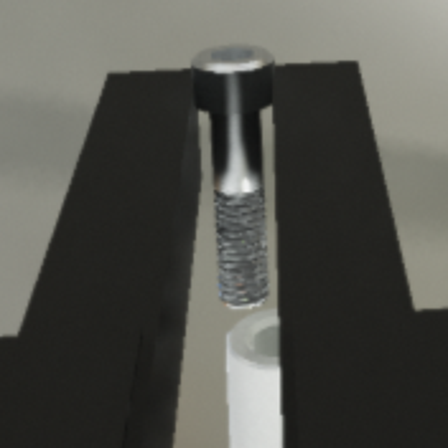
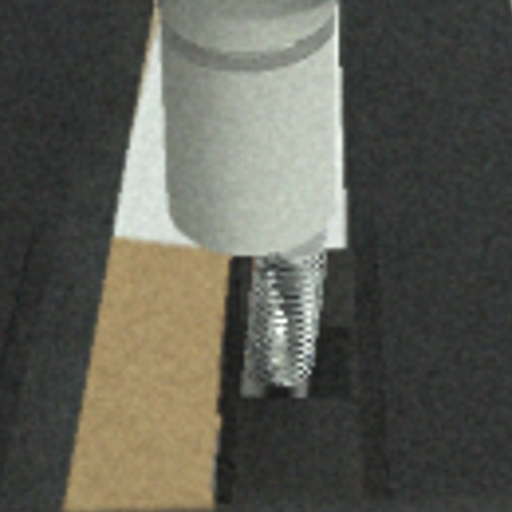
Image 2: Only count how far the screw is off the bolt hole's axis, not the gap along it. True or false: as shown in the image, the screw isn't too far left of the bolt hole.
True

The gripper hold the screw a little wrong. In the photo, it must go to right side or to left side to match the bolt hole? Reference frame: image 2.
Left side

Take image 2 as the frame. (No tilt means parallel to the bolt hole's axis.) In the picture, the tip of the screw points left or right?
right

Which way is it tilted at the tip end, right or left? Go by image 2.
right

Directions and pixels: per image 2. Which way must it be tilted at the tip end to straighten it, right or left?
left

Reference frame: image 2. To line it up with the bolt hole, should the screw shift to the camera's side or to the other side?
the camera's side

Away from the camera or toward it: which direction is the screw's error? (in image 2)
Away from the camera.

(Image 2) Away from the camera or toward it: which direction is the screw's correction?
Toward the camera.
